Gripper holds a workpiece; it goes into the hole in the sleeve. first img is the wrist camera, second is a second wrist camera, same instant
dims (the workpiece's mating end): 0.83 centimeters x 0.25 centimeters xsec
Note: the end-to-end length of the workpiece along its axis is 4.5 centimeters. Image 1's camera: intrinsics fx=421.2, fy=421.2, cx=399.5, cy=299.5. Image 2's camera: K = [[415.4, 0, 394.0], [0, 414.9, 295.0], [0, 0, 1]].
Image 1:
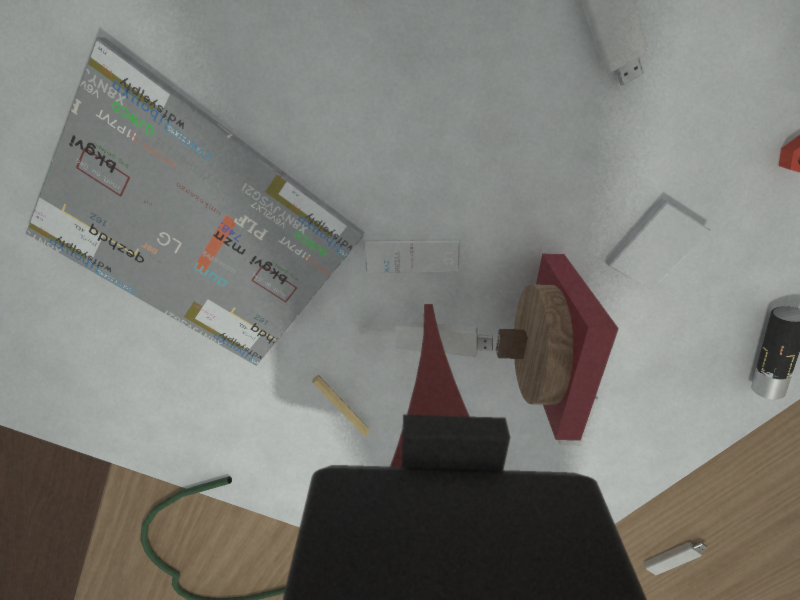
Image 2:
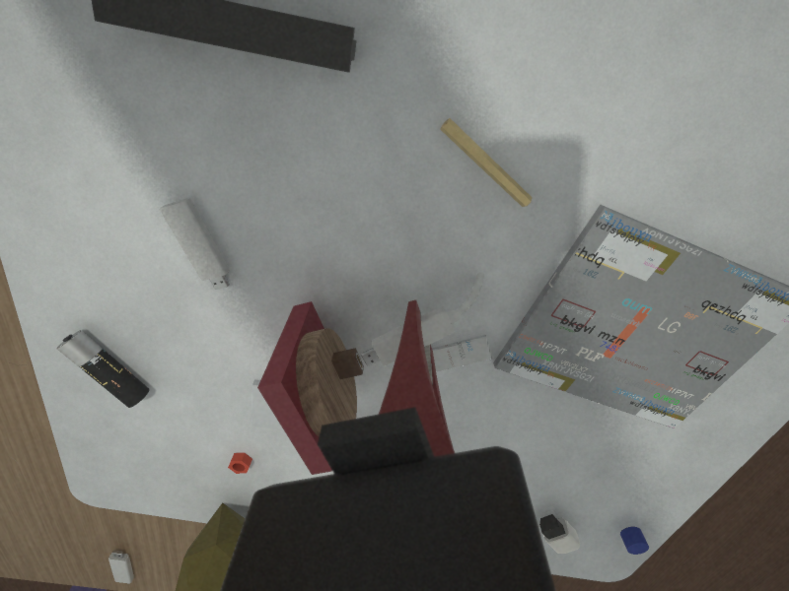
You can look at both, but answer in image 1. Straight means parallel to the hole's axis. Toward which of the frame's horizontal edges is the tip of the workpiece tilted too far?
Toward the bottom edge
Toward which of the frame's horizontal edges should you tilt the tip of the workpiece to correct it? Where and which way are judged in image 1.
Toward the top edge
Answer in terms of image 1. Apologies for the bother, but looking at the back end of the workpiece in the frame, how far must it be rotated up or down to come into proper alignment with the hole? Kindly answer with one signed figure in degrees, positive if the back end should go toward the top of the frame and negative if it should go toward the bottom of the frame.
-4°
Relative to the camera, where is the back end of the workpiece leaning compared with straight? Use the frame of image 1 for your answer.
Away from the camera
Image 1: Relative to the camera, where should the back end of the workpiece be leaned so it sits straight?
Toward the camera
